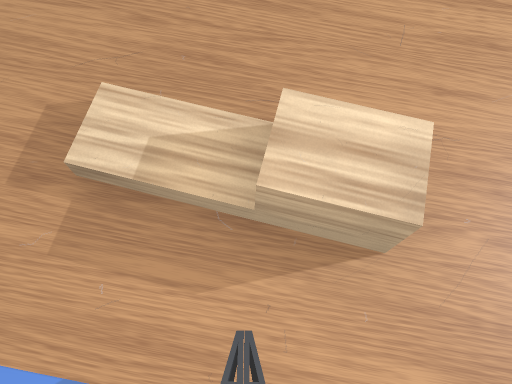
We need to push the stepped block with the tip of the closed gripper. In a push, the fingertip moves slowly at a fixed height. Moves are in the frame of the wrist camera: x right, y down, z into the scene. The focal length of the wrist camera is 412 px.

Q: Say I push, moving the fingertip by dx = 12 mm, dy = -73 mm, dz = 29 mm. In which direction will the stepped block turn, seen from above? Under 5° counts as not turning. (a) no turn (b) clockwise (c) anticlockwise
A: b

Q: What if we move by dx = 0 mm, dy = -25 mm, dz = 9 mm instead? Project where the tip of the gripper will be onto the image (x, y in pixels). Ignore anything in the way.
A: (244, 260)

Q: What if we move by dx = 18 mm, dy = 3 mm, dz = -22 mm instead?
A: (301, 376)

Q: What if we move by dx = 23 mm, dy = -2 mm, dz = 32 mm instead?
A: (300, 307)

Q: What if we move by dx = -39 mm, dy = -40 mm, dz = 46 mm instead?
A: (161, 216)

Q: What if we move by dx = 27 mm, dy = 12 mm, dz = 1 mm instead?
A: (320, 372)

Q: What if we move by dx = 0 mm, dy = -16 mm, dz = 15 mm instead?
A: (245, 283)
